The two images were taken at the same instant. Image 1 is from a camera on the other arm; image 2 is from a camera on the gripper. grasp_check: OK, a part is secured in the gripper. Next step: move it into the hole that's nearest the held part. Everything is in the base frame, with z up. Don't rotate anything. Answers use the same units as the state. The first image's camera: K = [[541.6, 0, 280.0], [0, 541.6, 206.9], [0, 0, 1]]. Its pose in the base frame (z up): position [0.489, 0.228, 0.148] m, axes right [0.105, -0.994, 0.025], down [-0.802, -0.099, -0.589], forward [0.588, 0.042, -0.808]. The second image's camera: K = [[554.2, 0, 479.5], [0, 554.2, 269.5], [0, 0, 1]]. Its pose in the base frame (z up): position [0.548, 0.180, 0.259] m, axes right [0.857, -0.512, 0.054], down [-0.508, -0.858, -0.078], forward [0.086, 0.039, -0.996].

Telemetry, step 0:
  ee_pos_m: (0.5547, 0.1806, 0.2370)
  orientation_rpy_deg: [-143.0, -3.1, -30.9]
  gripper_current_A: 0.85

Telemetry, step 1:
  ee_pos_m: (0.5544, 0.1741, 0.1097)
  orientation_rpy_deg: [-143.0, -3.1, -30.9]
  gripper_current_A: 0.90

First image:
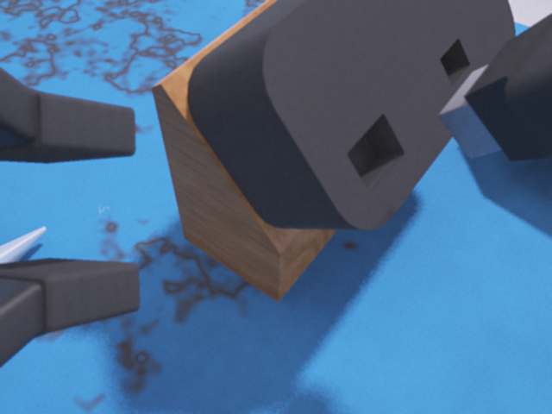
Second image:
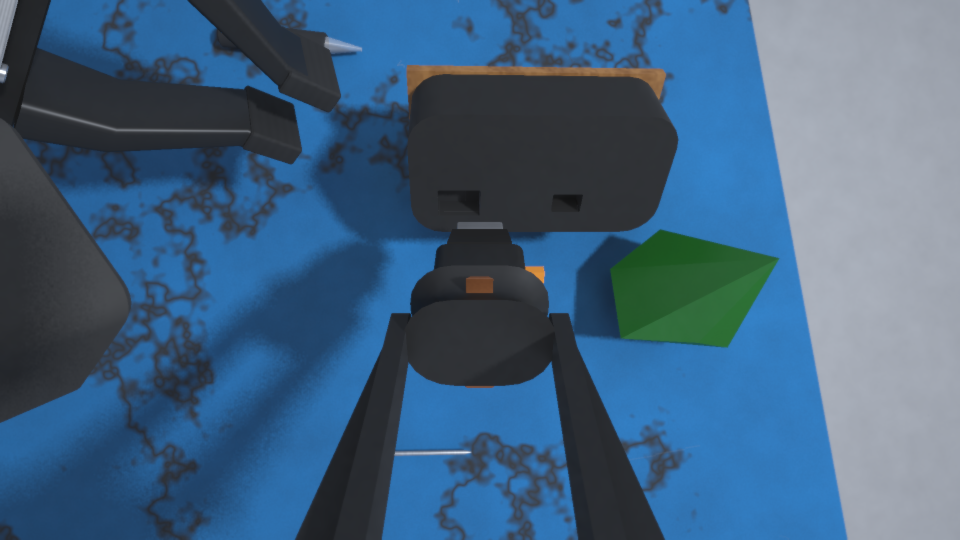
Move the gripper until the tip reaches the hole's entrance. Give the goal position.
(0.5558, 0.1896, 0.0945)

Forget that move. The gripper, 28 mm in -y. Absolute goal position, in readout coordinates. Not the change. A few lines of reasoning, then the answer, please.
Now at (0.5544, 0.1741, 0.1097)
Move by (0.0000, -0.0280, 0.0000)
x: 0.5544 + 0.0000 = 0.5544
y: 0.1741 - 0.0280 = 0.1461
z: 0.1097 + 0.0000 = 0.1097
=> (0.5544, 0.1461, 0.1097)
